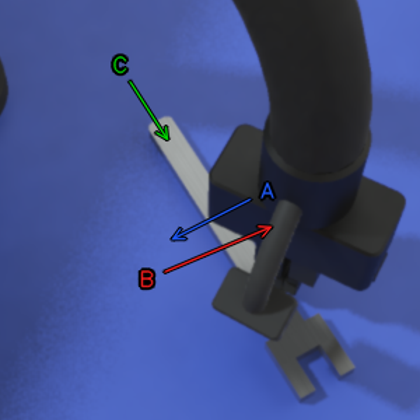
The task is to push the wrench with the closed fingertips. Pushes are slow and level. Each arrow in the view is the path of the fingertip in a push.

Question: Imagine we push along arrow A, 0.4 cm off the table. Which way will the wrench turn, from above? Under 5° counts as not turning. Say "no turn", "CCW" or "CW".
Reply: CCW
